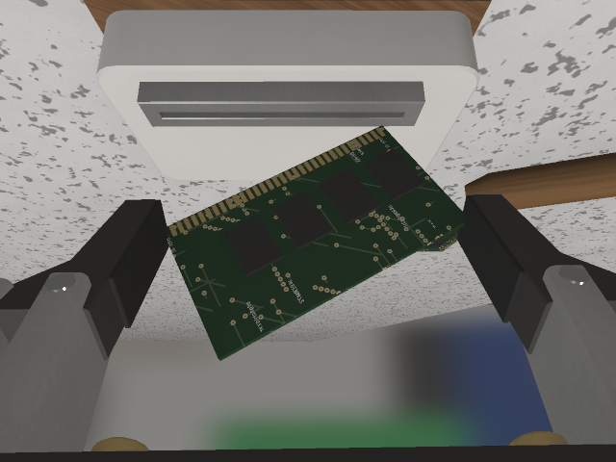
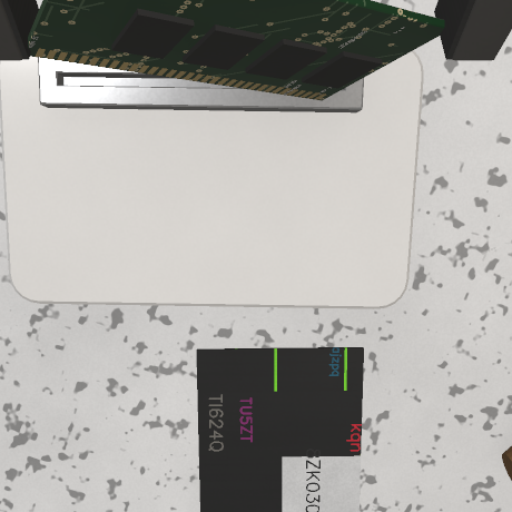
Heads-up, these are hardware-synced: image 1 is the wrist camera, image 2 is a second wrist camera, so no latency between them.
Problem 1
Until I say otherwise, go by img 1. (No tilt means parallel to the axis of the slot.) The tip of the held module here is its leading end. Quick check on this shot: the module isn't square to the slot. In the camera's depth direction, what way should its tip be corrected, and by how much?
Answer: Toward the camera, 16°

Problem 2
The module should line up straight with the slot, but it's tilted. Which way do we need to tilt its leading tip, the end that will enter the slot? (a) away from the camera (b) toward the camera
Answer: b

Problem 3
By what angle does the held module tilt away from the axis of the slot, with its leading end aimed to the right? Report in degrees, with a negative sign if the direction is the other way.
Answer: -28

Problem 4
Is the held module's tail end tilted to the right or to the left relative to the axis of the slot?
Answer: Right

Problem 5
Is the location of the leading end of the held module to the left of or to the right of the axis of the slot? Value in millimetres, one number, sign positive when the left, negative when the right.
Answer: 1

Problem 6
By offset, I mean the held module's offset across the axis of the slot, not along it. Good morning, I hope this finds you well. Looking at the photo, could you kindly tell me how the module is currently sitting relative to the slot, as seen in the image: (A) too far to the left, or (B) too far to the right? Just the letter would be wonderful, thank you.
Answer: A

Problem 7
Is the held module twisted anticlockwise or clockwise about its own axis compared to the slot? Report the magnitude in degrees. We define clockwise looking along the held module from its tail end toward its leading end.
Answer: 1° anticlockwise

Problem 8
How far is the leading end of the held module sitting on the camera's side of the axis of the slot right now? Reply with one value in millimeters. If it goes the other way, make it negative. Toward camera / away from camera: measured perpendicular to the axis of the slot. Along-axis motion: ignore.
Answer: -2
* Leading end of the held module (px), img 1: [278, 175]
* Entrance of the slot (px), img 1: [282, 115]
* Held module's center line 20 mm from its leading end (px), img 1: [314, 227]
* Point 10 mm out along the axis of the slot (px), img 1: [282, 146]
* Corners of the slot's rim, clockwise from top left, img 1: [159, 112], [404, 112], [402, 118], [162, 118]
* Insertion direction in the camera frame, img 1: [-0.01, -0.95, 0.32]
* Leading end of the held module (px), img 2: [192, 77]
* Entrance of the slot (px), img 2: [201, 81]
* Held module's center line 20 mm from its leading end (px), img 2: [238, 36]
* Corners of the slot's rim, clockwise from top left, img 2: [57, 72], [345, 77], [344, 89], [57, 85]
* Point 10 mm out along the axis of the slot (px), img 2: [198, 73]
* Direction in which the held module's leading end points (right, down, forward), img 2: [-0.48, 0.05, 0.88]
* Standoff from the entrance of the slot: 18 mm
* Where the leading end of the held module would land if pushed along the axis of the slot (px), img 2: [196, 90]
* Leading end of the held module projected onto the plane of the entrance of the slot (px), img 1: [279, 120]

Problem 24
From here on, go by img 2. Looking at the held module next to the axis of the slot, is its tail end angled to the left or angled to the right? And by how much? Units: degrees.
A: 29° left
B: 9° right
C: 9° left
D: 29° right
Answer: D

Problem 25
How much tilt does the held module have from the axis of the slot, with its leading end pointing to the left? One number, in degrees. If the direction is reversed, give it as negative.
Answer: 29
